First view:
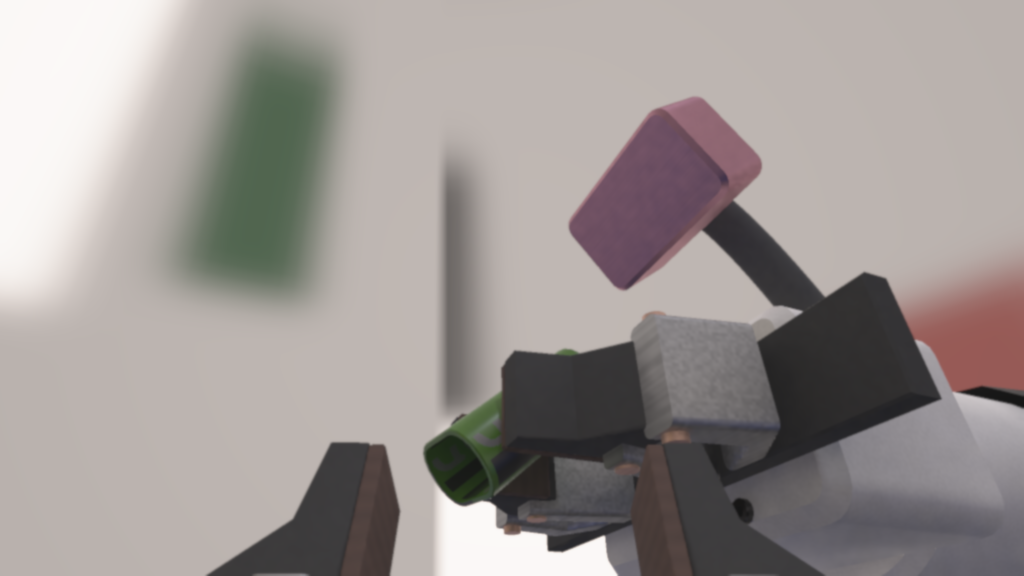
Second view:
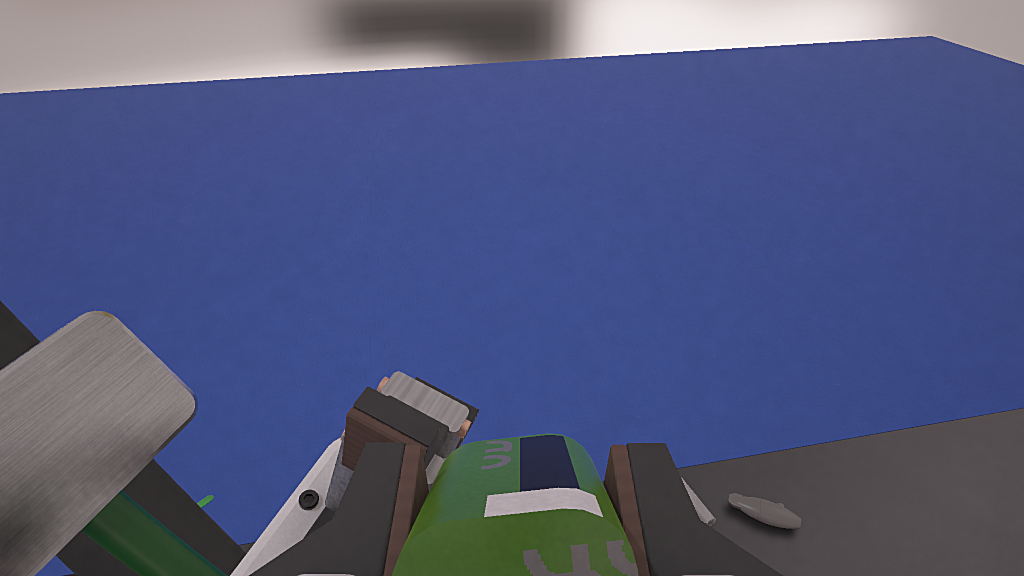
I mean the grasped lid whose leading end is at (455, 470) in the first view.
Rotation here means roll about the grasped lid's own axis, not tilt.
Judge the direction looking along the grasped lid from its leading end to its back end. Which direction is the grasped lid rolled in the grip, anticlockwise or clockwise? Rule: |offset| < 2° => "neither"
Clockwise
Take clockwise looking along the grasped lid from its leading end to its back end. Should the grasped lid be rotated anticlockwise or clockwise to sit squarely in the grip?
Anticlockwise
